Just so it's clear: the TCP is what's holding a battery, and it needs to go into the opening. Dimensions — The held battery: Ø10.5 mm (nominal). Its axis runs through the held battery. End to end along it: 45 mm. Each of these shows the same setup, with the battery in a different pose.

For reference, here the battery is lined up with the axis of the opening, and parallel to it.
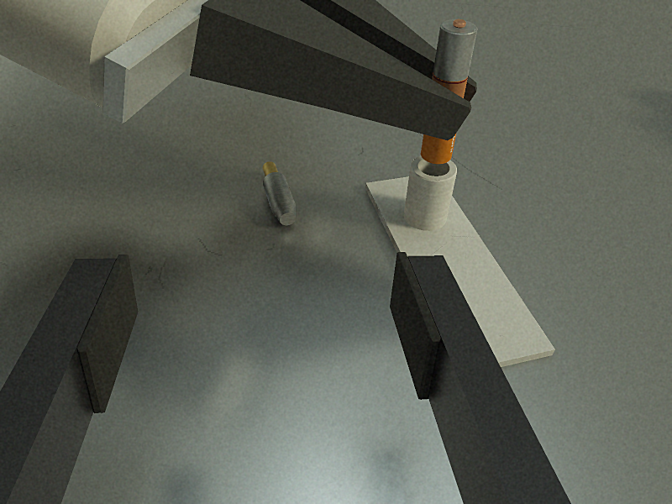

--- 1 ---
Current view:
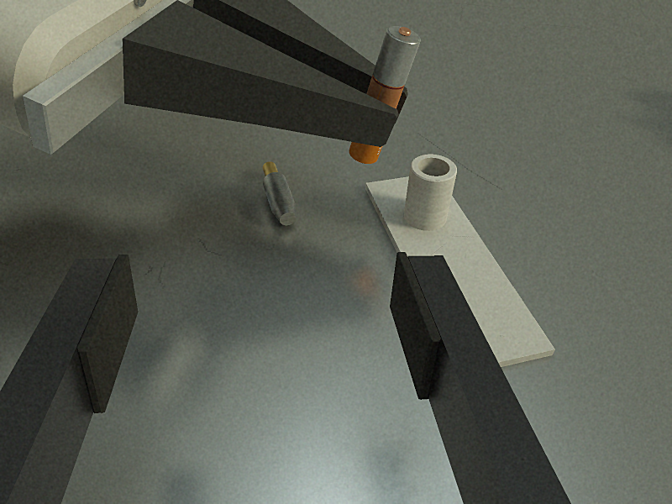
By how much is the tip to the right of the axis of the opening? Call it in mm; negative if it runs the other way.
-25
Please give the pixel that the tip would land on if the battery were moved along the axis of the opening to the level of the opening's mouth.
(362, 159)
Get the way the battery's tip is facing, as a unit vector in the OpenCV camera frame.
[-0.24, 0.68, 0.69]
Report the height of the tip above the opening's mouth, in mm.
2
